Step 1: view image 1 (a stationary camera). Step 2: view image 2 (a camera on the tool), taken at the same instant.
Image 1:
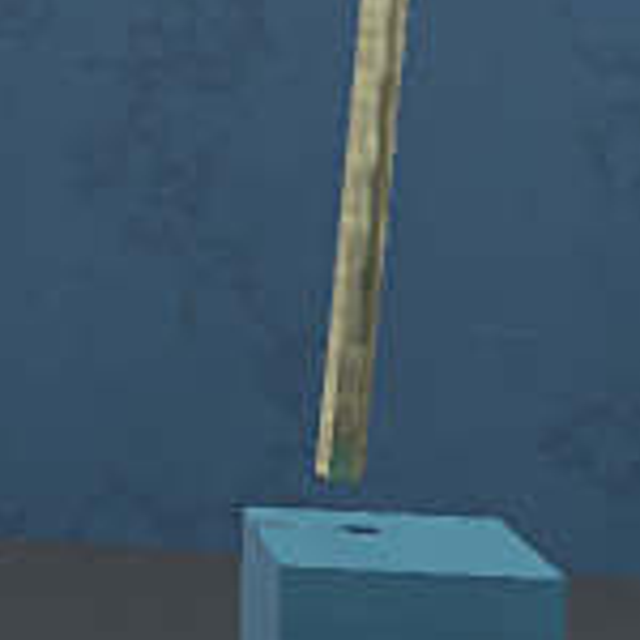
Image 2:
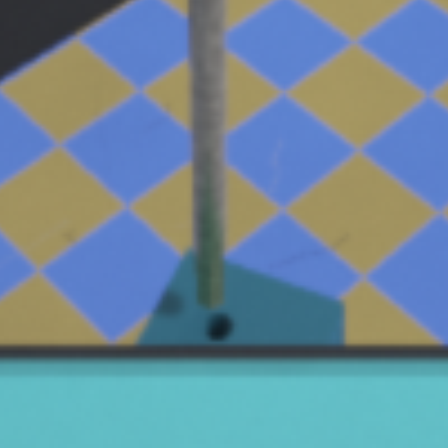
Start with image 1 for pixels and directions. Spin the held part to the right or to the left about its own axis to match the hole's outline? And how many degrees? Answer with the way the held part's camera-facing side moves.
Unclear from this view: somewhere between 56° left and 19° left. I'd look again from closer, or from another side.

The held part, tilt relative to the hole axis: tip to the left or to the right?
Left

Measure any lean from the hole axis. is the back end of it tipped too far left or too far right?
right

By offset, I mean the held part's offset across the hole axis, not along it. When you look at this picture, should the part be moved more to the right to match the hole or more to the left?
right

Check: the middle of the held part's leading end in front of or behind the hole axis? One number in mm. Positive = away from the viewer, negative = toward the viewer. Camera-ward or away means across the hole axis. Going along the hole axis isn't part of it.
0.6

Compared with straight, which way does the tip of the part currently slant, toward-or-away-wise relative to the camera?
Away from the camera

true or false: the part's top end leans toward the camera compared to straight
true
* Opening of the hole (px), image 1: [356, 529]
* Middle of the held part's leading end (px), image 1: [339, 477]
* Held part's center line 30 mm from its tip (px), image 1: [377, 75]
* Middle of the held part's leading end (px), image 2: [210, 296]
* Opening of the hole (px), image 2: [218, 326]
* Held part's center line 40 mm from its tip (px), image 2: [207, 72]
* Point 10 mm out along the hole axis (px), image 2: [216, 268]
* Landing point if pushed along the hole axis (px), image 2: [211, 317]
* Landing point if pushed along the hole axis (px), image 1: [338, 526]

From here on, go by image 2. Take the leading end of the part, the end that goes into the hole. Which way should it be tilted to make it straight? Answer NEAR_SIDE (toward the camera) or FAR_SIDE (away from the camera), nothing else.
NEAR_SIDE

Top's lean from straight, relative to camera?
7° toward the camera.

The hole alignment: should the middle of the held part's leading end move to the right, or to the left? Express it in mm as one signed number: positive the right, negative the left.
0.7
